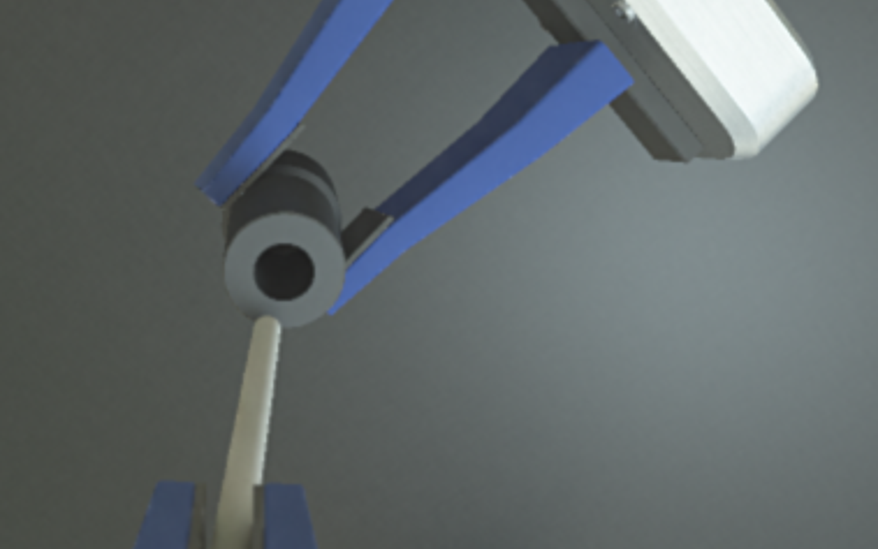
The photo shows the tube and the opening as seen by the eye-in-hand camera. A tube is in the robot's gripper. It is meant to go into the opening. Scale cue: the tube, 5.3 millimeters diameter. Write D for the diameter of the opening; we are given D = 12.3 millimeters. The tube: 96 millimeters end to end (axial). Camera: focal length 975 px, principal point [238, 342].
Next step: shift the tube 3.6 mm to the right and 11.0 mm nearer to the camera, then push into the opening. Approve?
No. Swing the tube's tail end 3 degrees to the right, pivoting on its tip. Then make that move, and slide it straight in.
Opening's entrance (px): [284, 272]
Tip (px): [267, 328]
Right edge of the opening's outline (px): [315, 271]
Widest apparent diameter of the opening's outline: 62 px
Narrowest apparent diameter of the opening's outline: 58 px
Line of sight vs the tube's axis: 22 degrees
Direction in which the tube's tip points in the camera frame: [0.09, -0.38, 0.92]
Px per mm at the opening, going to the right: 5.1
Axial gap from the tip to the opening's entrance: 2.2 mm
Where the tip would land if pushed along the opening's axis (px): [267, 324]
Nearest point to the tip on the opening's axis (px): [284, 276]
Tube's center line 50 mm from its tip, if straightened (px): [267, 453]
